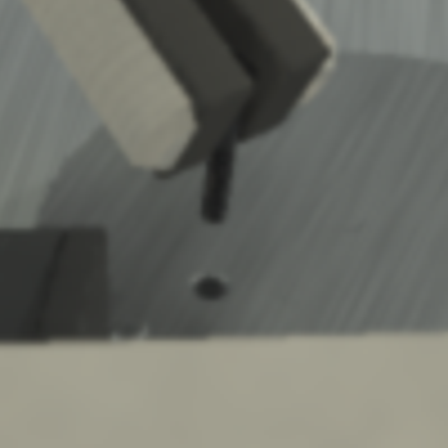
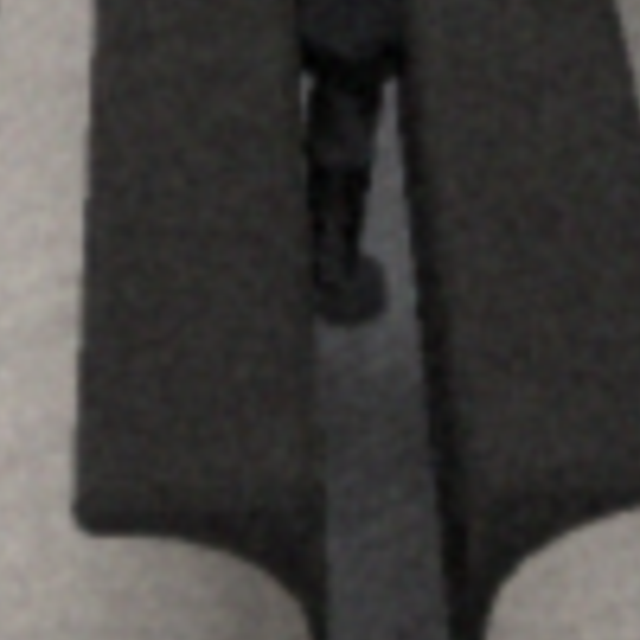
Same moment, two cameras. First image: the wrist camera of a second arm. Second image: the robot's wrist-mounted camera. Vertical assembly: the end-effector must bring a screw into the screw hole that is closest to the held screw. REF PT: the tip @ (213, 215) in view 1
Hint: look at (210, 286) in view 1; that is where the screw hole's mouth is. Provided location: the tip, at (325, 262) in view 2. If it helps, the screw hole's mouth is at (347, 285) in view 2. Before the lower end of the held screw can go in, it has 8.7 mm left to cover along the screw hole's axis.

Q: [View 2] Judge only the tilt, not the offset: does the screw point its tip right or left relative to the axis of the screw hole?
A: left
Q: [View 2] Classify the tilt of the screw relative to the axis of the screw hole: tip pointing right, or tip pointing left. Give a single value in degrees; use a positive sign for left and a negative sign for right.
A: 3
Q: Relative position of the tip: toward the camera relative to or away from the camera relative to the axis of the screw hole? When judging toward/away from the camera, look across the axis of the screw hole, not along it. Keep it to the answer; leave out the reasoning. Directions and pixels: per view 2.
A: toward
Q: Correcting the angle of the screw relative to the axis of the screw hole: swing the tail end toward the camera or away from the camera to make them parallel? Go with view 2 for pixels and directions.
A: toward
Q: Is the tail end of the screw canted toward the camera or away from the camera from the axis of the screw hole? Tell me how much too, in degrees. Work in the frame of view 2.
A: away, 7 degrees
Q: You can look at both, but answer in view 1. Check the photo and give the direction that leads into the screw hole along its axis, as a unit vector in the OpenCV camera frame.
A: [-0.06, 0.85, 0.52]
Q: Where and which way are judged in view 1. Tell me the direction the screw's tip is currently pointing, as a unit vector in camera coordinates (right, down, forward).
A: [-0.10, 0.77, 0.63]
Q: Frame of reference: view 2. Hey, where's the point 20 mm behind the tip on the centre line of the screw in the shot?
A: (353, 36)
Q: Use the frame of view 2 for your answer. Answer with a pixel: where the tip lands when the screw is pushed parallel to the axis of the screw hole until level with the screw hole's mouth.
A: (325, 317)
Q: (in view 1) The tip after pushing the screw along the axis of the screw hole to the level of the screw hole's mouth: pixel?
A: (208, 274)
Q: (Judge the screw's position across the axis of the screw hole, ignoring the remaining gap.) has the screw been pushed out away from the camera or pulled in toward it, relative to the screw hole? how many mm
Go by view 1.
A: pushed out away from the camera, 1.9 mm
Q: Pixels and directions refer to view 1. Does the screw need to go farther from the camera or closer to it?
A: Closer to the camera, by 1.9 mm.
